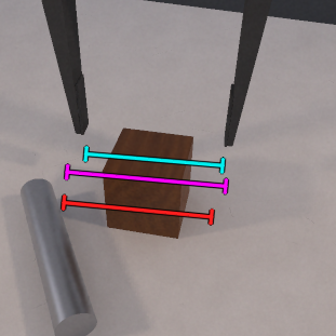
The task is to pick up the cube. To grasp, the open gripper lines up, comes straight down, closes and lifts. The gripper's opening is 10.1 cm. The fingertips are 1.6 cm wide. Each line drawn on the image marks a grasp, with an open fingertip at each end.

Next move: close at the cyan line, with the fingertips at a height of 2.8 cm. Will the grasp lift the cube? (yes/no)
yes
